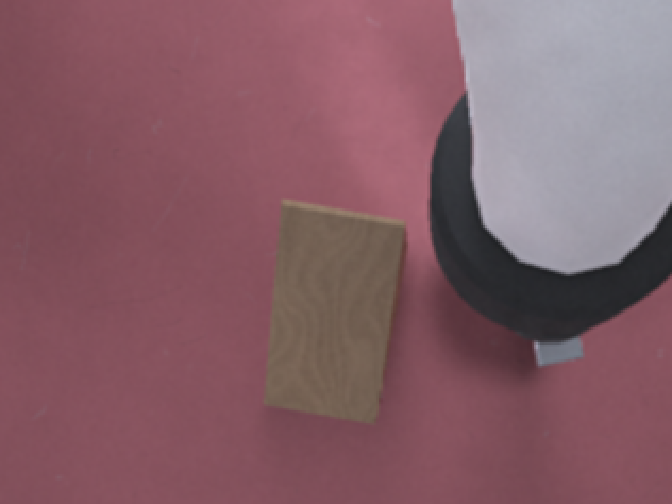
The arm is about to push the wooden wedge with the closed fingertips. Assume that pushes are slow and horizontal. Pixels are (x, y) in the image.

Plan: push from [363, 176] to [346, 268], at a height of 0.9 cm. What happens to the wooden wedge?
It slides along with almost no turn.

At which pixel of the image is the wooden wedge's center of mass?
[338, 293]
